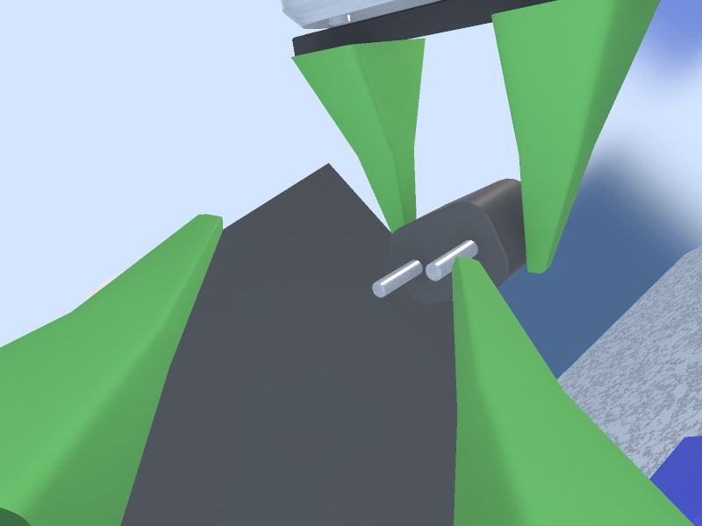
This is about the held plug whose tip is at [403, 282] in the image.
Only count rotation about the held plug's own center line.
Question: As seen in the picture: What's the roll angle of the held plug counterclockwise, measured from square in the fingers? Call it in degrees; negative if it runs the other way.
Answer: 24

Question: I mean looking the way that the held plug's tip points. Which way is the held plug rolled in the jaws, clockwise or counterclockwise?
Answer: clockwise

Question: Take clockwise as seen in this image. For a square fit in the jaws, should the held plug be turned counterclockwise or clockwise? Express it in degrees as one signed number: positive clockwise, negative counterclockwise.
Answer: 24
